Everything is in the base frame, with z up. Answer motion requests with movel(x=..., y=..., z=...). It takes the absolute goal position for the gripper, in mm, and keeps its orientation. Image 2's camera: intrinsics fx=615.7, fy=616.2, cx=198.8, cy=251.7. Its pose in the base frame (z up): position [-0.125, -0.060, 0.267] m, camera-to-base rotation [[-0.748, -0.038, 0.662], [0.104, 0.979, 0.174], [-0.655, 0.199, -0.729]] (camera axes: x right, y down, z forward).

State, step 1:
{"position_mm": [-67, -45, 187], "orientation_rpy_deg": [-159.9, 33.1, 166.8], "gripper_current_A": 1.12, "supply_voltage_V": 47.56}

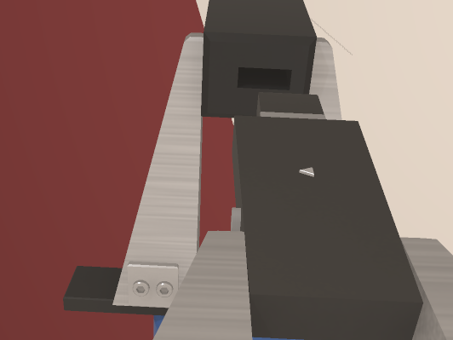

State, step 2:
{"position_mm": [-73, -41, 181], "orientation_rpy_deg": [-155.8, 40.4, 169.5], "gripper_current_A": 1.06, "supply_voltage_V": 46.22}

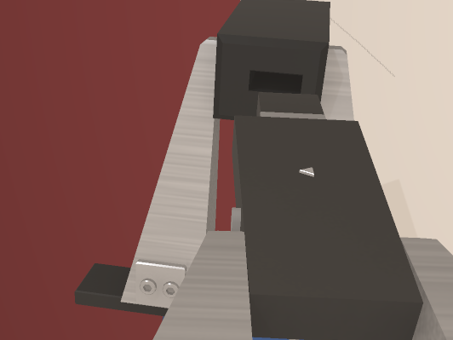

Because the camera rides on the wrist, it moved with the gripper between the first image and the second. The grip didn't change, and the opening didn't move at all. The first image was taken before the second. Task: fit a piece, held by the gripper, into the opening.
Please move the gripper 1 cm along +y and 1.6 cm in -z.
movel(x=-73, y=-31, z=165)
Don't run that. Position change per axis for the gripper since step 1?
[-6, 4, -6]
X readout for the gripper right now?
-73
